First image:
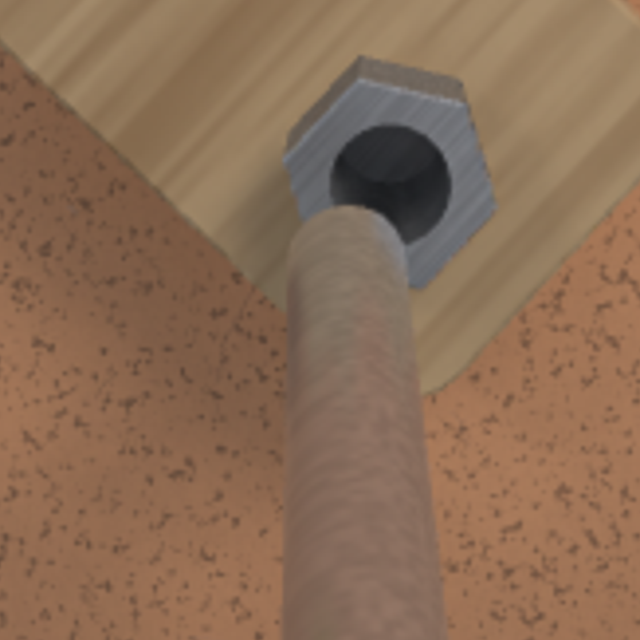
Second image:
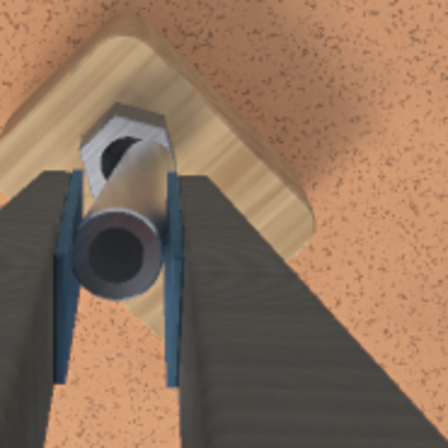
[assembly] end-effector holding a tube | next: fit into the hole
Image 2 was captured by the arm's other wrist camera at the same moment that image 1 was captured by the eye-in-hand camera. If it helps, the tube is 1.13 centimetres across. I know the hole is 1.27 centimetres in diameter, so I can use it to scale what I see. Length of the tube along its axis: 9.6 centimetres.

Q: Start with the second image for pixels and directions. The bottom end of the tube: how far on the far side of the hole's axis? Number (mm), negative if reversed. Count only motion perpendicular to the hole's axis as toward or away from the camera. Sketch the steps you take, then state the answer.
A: The second image: tip at [147, 166], hole at [128, 163]
The first image: tip at [346, 260], hole at [390, 185]
Let g be the gap along the axis, d the offset away from the second image's camera, and s the offset to the right in the second image
s ≈ 4.3 mm
In the second image it looks 0.3 mm out along the axis: 0.31 g + 0.95 d - 0.03 s = 0.3
In the first image it looks 6.7 mm out along the axis: 0.27 g - 0.96 d - 0.02 s = 6.7
Solving: g = 12.4 mm, d = -3.6 mm
Final answer: -3.6
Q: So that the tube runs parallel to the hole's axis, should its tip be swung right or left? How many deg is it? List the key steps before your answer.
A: Tip at [147, 166]
50 mm back along its center line: [135, 200]
If it were straight, that would be at [146, 260]
The difference has a component of 13.5 px left
At about 6.06 px/mm, that's 13.5 / 6.06 = 2.2 mm
Its rear end leans asin(2.2 / 50) = 3° that way, so its tip points right
Final answer: 3 deg left
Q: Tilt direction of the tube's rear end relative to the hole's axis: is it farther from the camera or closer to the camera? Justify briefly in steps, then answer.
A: If it were straight, the tube would be seen about 18° from end-on
It's seen about 7° from end-on
Its rear end leans 18 - 7 = 11° closer to the camera, so its tip points farther from the camera
Final answer: closer
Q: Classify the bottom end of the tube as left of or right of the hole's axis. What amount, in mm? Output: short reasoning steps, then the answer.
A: Tip at [147, 166], hole at [128, 163]
Gap along the axis ≈ 12.5 mm
Pushed straight in, it lands at [148, 149]
Its miss has a component of 19.3 px right
Scale that way ≈ 4.46 px/mm
Offset = 19.3 / 4.46 = 4.3 mm
Final answer: 4.3 mm right
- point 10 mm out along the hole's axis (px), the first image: [391, 214]
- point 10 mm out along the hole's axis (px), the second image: [127, 178]
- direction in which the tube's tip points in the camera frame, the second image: [0.06, -0.13, 0.99]
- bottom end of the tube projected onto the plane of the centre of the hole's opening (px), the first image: [348, 220]
